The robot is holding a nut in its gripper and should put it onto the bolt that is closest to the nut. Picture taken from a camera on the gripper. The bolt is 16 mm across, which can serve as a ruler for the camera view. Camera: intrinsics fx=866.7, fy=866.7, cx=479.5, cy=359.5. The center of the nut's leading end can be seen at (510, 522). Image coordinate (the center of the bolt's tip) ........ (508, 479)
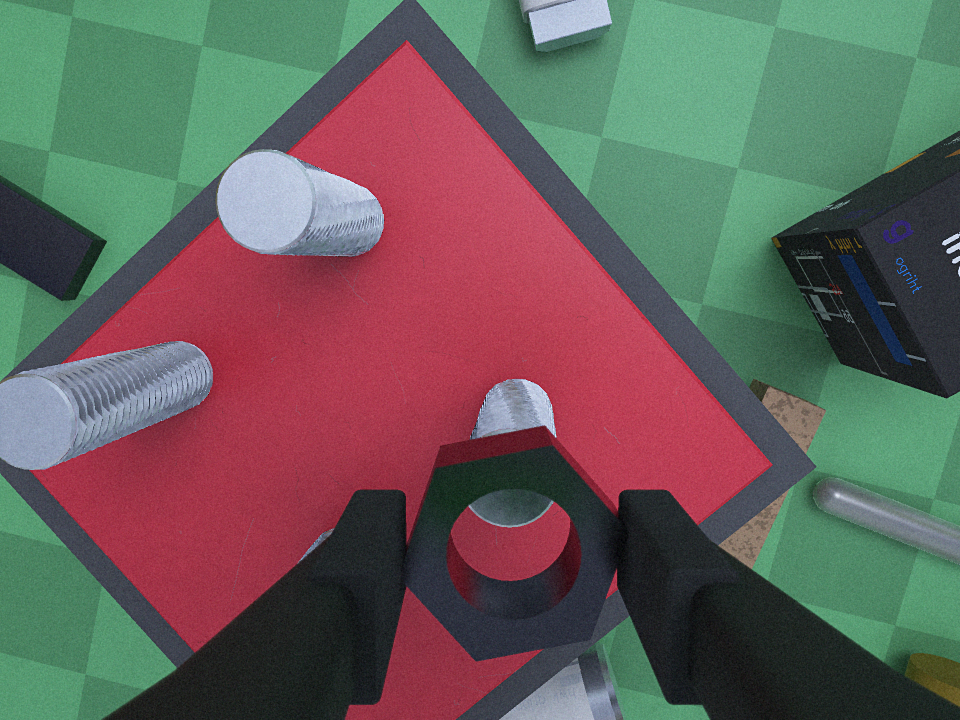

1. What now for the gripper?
Swing the nut's tail end 4° left, pivoting on its leading end. Shift the nut 1 mm left and 4 mm up in the image. Then push it straight on.
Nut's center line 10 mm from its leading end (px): (512, 545)
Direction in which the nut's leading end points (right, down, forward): [0.00, -0.11, 0.99]
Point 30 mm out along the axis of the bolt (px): (500, 541)
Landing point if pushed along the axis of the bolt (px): (512, 502)
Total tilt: 4°
